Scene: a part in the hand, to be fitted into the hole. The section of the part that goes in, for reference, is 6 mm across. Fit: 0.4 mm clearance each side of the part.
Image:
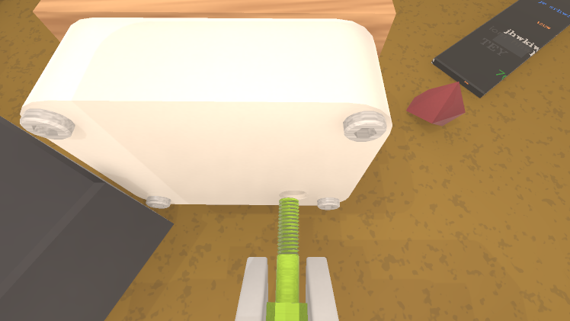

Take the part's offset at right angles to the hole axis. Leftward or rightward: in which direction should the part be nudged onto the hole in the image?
Rightward
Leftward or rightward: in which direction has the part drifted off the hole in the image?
Leftward
